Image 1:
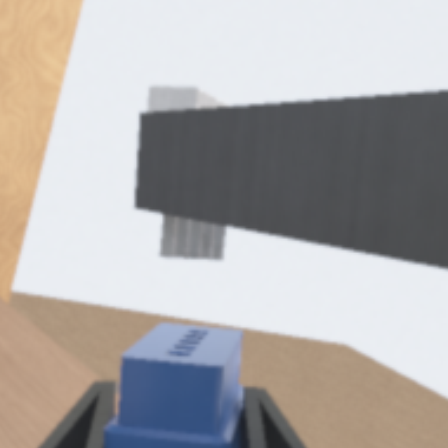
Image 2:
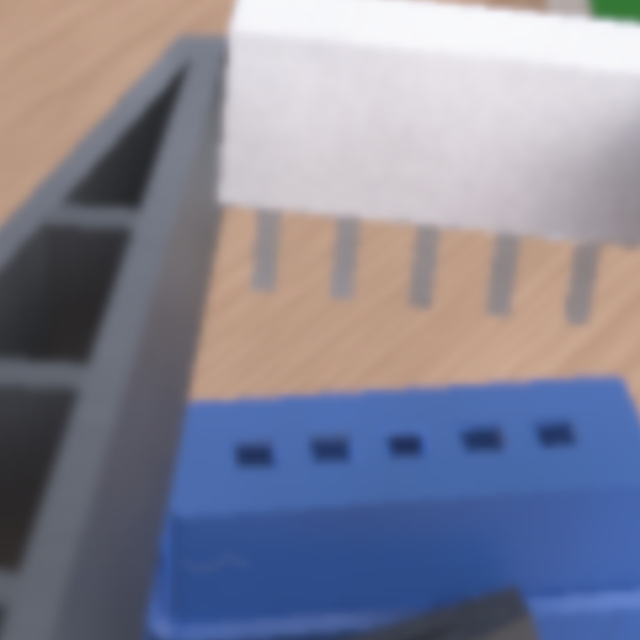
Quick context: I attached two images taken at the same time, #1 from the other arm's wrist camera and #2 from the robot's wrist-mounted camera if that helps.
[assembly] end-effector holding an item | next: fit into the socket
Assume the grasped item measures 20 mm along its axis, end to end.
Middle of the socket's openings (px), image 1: (188, 341)
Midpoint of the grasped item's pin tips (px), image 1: (193, 259)
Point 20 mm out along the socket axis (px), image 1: (200, 189)
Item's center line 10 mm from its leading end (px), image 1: (200, 181)
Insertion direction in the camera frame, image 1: [-0.08, 0.97, 0.22]
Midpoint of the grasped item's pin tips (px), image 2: (419, 301)
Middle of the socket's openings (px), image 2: (407, 442)
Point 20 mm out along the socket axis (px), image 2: (421, 183)
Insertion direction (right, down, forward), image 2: [-0.03, 0.88, 0.48]
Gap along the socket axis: 11.0 mm
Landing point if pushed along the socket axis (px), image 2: (412, 439)
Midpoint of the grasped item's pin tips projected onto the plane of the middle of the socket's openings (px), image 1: (187, 341)

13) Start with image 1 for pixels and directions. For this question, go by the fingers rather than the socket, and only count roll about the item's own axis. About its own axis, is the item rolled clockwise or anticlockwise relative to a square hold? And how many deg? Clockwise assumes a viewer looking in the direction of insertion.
0°

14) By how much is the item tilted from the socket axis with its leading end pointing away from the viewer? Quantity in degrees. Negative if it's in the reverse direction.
-3

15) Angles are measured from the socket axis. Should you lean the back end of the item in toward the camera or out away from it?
toward

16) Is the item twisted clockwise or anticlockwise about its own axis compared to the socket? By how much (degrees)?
12° clockwise

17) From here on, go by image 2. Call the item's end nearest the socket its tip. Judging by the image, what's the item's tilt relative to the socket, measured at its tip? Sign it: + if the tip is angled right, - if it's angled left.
-3°

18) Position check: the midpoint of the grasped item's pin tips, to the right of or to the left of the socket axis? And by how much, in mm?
0.3 mm right

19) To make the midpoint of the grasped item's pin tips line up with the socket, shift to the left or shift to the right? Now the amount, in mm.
0.3 mm left
